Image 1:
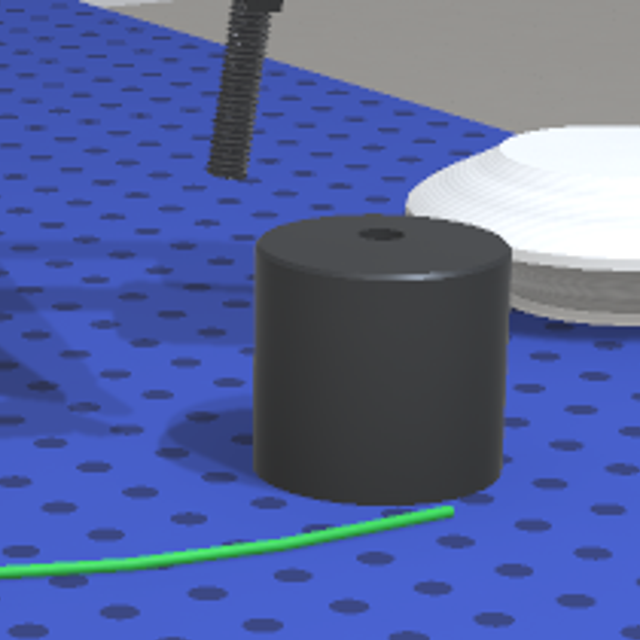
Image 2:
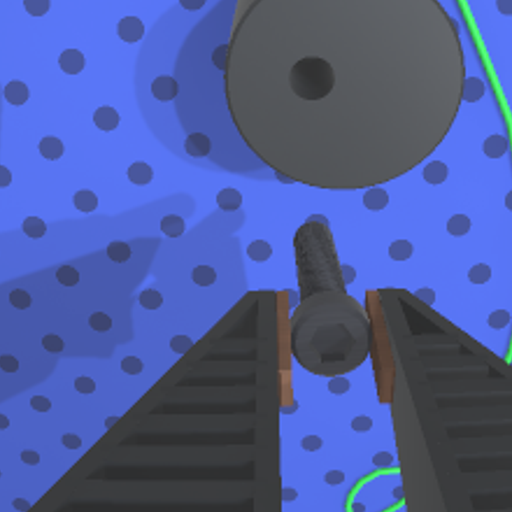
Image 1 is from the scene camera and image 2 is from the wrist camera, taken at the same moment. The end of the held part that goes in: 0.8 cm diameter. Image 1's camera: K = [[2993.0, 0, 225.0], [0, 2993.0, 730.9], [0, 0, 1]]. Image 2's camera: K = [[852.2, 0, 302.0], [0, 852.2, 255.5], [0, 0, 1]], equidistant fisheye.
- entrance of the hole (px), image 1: (381,234)
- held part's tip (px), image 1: (226,174)
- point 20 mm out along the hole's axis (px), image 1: (384,128)
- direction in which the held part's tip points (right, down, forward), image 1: [-0.15, 0.91, 0.40]
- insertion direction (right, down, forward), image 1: [-0.01, 0.92, 0.39]
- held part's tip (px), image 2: (313,239)
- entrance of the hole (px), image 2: (312,78)
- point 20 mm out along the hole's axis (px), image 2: (316,112)
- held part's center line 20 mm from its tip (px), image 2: (320,278)
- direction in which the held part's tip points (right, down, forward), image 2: [-0.05, -0.36, 0.93]
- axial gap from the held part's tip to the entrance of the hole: 11.7 mm
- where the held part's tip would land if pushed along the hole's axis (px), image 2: (310,213)
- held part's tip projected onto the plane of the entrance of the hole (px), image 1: (225,236)
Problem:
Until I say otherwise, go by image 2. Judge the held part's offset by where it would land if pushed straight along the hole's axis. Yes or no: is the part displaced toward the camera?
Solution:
No
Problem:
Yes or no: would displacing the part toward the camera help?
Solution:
Yes
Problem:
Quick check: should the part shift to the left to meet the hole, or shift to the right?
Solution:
It should shift to the right.
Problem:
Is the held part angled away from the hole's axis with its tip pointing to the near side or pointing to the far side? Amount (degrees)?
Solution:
far side, 8°
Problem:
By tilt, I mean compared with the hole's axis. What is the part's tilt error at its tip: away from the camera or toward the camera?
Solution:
The tip is off by 8° away from the camera.
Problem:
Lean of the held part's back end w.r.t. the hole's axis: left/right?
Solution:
right
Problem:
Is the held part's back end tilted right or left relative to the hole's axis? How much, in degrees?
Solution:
right, 2°
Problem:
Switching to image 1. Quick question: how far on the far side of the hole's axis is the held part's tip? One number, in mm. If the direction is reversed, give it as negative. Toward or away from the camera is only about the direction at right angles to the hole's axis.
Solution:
-3.8
